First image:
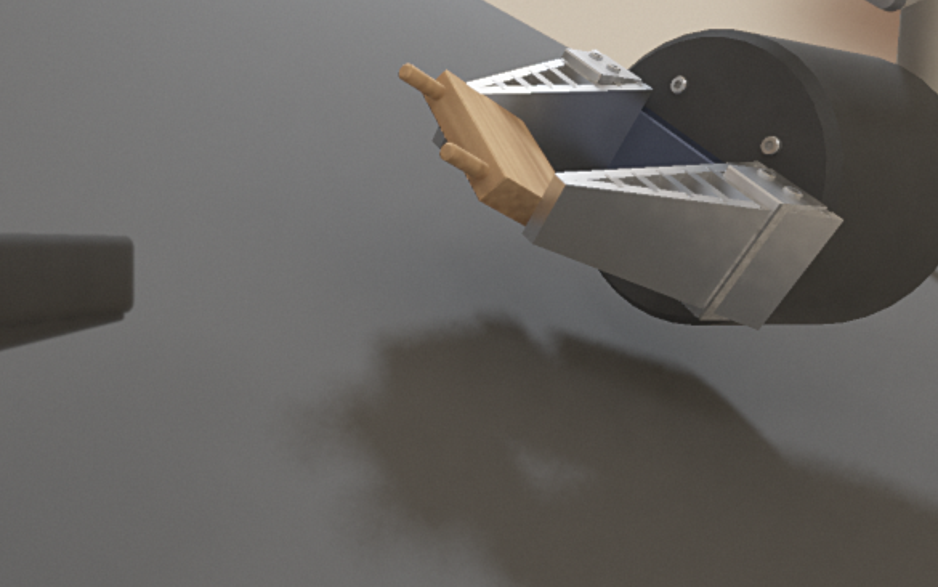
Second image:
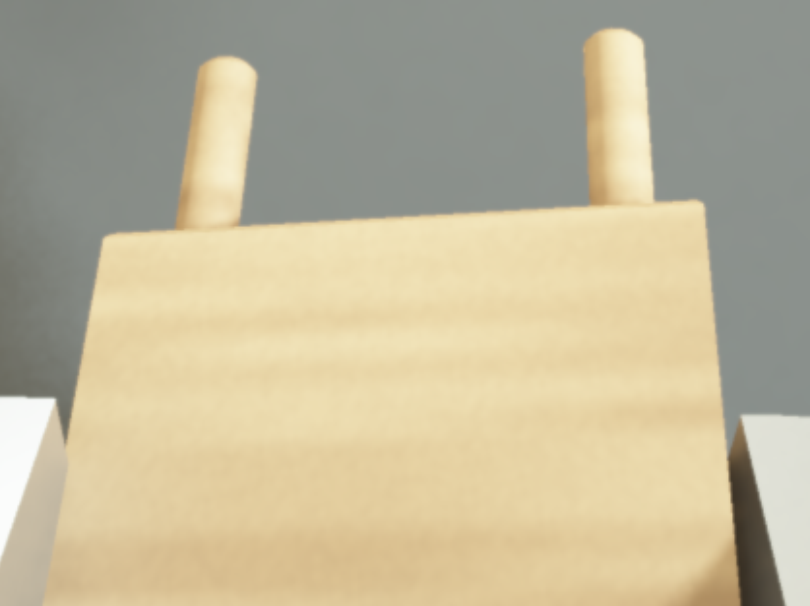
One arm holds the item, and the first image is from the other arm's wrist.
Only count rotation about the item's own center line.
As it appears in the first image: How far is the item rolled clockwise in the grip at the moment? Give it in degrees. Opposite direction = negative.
13
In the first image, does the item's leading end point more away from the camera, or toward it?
toward
